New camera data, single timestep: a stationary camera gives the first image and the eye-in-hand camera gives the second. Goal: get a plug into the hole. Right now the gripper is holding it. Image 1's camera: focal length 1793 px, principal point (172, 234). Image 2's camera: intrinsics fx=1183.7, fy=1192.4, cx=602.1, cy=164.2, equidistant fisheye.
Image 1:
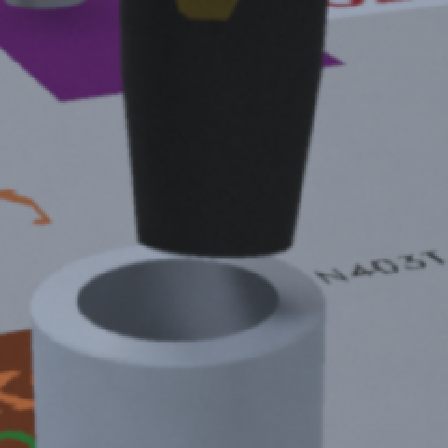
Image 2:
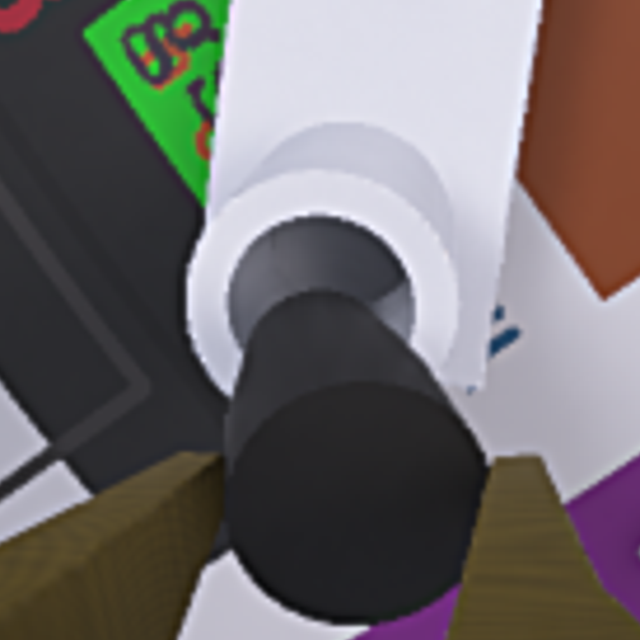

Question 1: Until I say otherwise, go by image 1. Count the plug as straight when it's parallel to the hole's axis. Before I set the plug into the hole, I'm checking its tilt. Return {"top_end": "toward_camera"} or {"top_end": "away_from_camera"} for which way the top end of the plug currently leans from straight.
{"top_end": "away_from_camera"}
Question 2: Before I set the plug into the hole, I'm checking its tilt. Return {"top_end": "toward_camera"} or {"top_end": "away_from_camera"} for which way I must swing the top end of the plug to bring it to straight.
{"top_end": "toward_camera"}
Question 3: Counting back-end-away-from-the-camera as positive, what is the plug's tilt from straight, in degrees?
10 degrees
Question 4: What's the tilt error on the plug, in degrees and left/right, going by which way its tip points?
2° left
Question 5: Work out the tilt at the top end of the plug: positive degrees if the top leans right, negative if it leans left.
+2°
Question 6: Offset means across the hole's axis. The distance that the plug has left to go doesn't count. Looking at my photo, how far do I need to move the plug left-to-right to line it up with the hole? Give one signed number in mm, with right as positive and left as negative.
-4.3 mm
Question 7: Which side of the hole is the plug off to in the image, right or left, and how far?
Right, 4.3 mm
